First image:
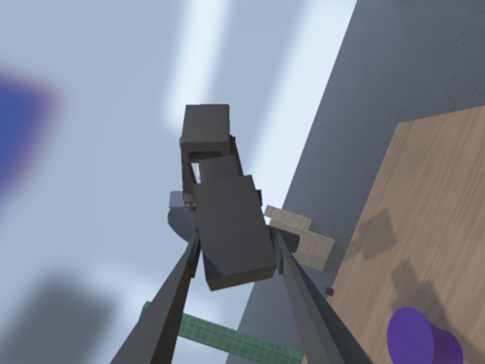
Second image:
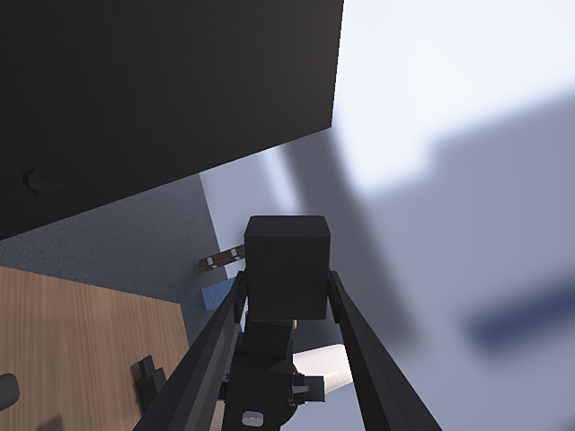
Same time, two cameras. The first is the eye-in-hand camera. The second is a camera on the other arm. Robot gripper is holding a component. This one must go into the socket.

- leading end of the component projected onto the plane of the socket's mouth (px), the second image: [269, 287]
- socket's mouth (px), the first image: [206, 155]
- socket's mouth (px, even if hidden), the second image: [288, 307]
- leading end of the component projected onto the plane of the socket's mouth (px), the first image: [218, 140]
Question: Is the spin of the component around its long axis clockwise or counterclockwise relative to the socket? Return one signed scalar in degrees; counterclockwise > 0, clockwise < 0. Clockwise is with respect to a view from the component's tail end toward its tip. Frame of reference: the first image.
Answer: 1
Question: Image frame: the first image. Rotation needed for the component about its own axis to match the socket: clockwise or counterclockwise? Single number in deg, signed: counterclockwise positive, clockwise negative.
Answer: -1
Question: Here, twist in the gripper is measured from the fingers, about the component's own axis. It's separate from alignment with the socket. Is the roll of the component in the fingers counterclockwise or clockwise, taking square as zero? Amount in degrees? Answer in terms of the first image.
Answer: 0°
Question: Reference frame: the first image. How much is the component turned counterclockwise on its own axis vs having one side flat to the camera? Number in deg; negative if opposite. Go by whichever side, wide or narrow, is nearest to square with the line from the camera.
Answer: -3
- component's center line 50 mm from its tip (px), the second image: [258, 380]
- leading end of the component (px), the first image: [217, 161]
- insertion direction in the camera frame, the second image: [0.00, -0.94, -0.33]
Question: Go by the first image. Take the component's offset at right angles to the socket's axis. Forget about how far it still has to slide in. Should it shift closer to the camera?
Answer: No
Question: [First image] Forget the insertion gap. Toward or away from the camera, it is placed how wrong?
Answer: Too much toward the camera
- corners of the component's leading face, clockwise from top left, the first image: [198, 160], [236, 154], [236, 162], [199, 168]
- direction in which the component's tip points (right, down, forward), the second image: [0.17, -0.93, -0.32]
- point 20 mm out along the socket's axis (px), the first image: [205, 175]
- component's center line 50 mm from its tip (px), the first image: [230, 223]
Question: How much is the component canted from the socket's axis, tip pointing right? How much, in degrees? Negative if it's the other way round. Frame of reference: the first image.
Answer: -10
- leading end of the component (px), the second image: [270, 318]
